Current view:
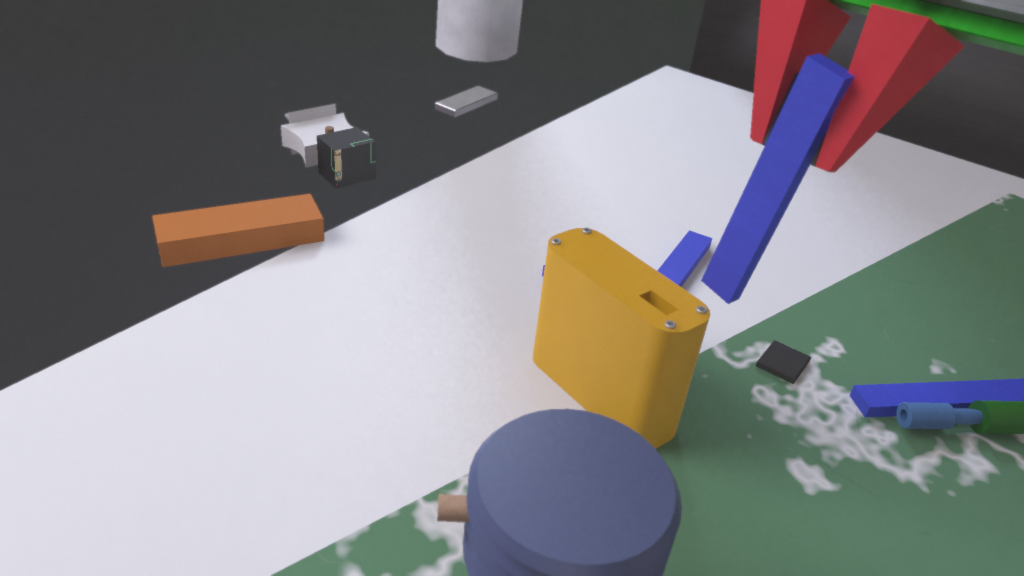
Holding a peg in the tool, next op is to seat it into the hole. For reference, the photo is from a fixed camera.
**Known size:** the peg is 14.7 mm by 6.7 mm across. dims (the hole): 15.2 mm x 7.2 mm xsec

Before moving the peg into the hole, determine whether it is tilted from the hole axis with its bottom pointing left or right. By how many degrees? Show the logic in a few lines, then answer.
Bottom at (719,289)
50 mm back along its center line: (771,186)
If it were straight, that would be at (753,175)
The difference has a component of 19.7 px right
At about 2.96 px/mm, that's 19.7 / 2.96 = 6.7 mm
Its tail end leans asin(6.7 / 50) = 8° that way, so its bottom points left
=> left, 8°
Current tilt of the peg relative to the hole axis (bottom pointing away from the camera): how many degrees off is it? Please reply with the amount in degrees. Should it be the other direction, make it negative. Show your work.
Bottom at (719,289)
50 mm back along its center line: (771,186)
If it were straight, that would be at (753,175)
The difference has a component of 5.2 px closer to the camera
At about 1.22 px/mm, that's 5.2 / 1.22 = 4.3 mm
Its tail end leans asin(4.3 / 50) = 5° that way, so its bottom points farther from the camera
=> 5
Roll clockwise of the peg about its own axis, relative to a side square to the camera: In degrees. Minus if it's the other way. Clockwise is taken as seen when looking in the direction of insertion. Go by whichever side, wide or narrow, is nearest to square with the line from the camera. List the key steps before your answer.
Across its bottom, its midline runs from (706,278) to (733,301)
Square to the camera, that would run from (702,281) to (737,298)
So it's rolled about 26° clockwise
=> 26
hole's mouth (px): (658,302)
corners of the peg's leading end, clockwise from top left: (700,280), (712,275), (739,299), (728,304)
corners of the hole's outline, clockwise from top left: (638,295), (651,290), (679,309), (666,315)
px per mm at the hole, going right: 2.6
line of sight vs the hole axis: 55°
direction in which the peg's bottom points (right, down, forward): [-0.18, 0.72, 0.67]
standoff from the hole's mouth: 8.8 mm
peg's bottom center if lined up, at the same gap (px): (663,284)
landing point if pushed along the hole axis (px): (714,307)
